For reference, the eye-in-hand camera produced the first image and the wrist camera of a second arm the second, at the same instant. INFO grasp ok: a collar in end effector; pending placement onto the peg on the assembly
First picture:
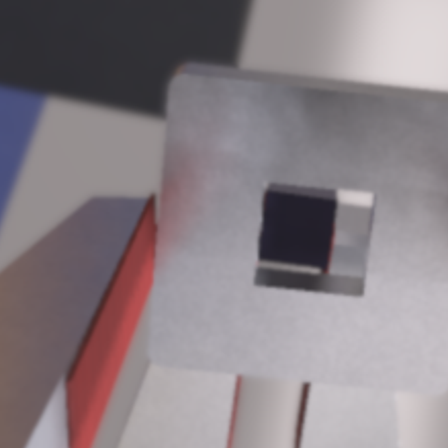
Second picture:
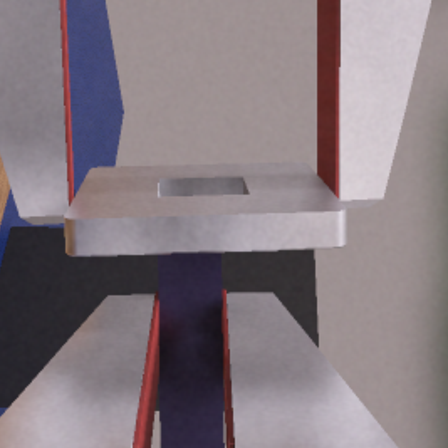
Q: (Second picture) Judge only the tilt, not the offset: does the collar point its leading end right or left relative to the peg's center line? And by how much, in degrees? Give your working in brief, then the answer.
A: Leading end at (203, 219)
10 mm back along its center line: (201, 152)
If it were straight, that would be at (202, 151)
The difference has a component of 0.6 px left
At about 6.81 px/mm, that's 0.6 / 6.81 = 0.1 mm
Its rear end leans asin(0.1 / 10) = 1° that way, so its leading end points right
Answer: right, 1°
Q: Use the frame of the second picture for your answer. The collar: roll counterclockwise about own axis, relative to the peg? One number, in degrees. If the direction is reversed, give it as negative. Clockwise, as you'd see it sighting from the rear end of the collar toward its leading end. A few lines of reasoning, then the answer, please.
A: Across its leading end, its midline runs from (80, 222) to (324, 215)
Matched to the peg, that would run from (80, 221) to (325, 216)
So it's rolled about 2° counterclockwise
Answer: 2
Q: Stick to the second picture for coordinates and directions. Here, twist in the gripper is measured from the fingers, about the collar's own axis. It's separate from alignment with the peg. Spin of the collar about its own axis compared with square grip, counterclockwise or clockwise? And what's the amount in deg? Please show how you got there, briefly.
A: Across its leading end, its midline runs from (80, 222) to (324, 215)
Square in the fingers, that would run from (79, 225) to (321, 212)
So it's rolled about 6° clockwise
Answer: clockwise, 6°
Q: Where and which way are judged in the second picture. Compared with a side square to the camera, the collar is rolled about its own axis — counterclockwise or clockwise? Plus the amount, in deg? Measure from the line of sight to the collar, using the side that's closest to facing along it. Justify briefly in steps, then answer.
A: Across its leading end, its midline runs from (80, 222) to (324, 215)
Square to the camera, that would run from (80, 221) to (324, 216)
So it's rolled about 1° counterclockwise
Answer: counterclockwise, 1°
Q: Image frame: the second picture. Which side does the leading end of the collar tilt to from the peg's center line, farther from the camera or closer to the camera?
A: farther
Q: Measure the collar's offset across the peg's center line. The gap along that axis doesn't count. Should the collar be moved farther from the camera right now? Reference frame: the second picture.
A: No
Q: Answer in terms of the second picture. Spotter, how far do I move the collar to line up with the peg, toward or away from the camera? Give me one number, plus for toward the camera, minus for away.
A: +2.2 mm
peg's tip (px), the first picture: (297, 230)
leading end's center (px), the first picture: (315, 222)
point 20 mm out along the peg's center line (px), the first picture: (295, 276)
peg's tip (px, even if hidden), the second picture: (190, 246)
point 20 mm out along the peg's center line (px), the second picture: (188, 108)
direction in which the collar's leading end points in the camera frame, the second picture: [0.02, 0.99, 0.15]
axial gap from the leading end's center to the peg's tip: 3.9 mm
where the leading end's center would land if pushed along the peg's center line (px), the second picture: (203, 245)
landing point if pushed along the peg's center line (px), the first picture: (315, 214)
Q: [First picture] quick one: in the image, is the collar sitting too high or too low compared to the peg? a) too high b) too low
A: a
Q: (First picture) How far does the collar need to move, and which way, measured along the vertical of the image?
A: 1.9 mm toward the bottom
